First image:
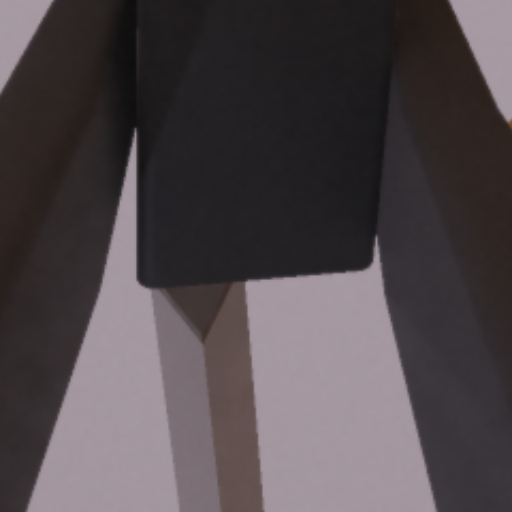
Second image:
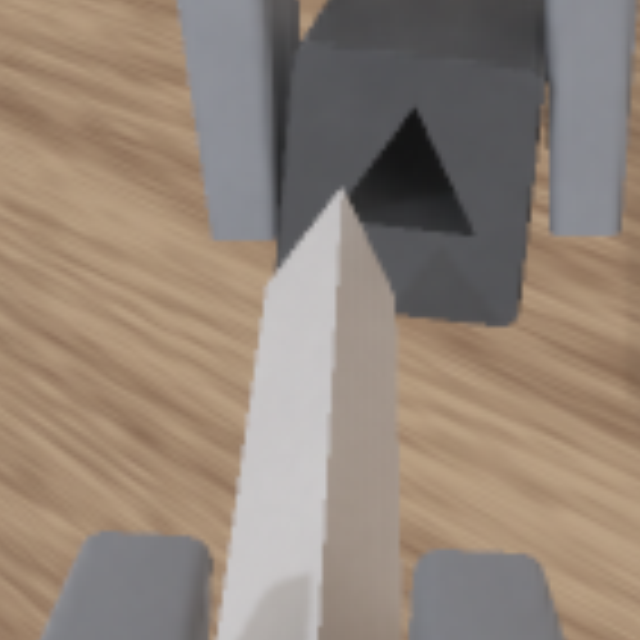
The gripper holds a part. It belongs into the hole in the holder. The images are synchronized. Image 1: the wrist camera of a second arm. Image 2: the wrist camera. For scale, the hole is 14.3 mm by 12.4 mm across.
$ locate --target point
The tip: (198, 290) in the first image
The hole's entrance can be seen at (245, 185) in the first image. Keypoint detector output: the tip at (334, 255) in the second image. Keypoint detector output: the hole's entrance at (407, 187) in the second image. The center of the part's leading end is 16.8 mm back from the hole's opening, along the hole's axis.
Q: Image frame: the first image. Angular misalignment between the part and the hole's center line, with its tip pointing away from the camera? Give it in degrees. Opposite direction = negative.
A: -3

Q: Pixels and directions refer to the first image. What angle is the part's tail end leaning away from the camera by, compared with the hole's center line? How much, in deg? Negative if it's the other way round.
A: 3

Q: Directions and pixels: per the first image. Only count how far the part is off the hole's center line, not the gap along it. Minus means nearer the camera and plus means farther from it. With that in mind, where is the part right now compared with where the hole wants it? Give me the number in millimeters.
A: +1 mm

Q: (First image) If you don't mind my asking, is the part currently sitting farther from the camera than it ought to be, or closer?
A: farther

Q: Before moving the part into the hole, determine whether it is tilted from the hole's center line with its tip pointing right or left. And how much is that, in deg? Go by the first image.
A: Left, 6 deg

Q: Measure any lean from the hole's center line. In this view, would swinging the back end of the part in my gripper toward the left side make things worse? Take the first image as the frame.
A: No
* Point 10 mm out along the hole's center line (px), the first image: (242, 255)
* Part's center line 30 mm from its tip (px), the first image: (216, 459)
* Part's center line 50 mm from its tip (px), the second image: (318, 530)
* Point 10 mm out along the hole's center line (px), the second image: (397, 218)
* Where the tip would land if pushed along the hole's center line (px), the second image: (355, 200)
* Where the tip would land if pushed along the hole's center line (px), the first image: (201, 176)

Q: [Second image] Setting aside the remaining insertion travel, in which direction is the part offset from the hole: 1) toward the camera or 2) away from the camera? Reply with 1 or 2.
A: 2

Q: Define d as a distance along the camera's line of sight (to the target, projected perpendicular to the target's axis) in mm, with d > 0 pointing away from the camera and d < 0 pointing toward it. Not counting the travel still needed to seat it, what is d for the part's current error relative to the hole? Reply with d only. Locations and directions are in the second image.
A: 3
